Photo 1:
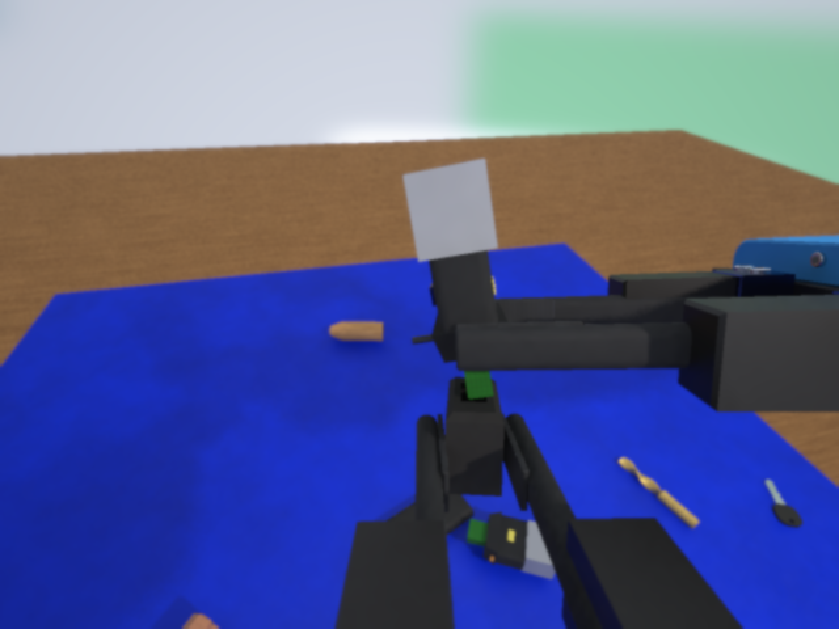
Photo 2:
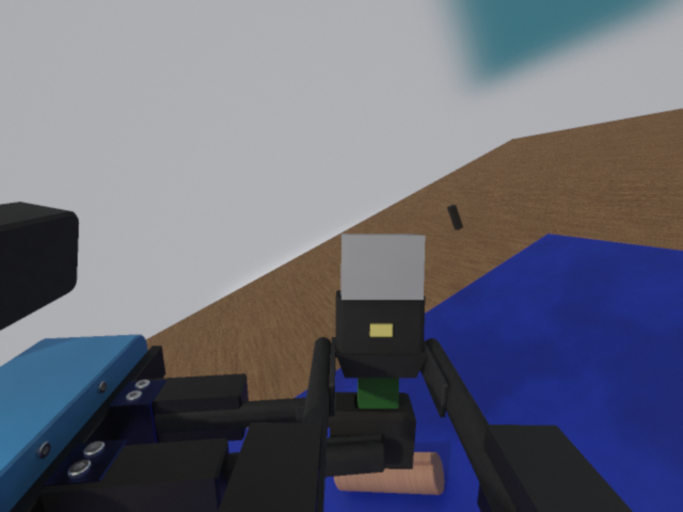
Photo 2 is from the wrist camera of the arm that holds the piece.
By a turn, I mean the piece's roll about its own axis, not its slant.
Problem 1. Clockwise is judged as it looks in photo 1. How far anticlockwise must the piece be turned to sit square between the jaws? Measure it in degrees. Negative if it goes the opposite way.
0
